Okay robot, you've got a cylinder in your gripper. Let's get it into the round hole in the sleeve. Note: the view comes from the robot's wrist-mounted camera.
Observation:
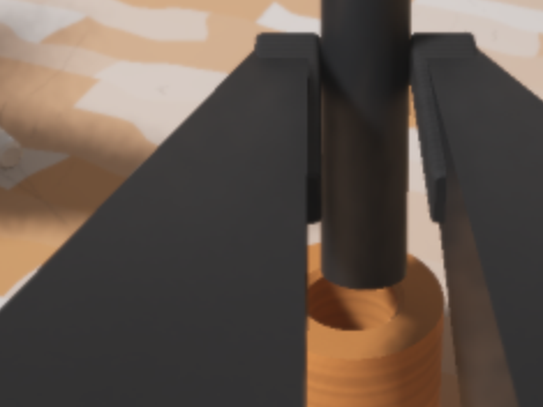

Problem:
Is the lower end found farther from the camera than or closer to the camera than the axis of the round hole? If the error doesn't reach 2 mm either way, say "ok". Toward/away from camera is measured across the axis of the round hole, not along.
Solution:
Closer

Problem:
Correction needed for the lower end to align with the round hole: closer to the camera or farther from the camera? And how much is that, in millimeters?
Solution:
Farther, 4.8 mm

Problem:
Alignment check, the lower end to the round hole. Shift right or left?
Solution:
Left

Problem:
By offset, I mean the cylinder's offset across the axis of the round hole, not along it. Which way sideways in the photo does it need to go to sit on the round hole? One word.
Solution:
left

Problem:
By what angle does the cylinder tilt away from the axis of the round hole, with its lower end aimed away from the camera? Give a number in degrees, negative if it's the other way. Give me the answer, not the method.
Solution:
-10

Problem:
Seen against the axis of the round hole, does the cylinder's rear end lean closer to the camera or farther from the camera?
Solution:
Farther

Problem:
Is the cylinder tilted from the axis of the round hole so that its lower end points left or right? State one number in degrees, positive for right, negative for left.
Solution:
0
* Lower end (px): (363, 269)
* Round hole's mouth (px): (351, 294)
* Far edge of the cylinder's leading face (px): (363, 249)
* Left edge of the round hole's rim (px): (304, 293)
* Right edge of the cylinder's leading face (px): (407, 270)
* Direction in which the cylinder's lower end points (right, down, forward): [0.00, 0.98, 0.20]

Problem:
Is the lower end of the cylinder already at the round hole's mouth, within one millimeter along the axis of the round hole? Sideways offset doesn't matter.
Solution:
No
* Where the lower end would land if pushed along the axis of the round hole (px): (363, 315)
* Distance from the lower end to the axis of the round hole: 5.2 mm
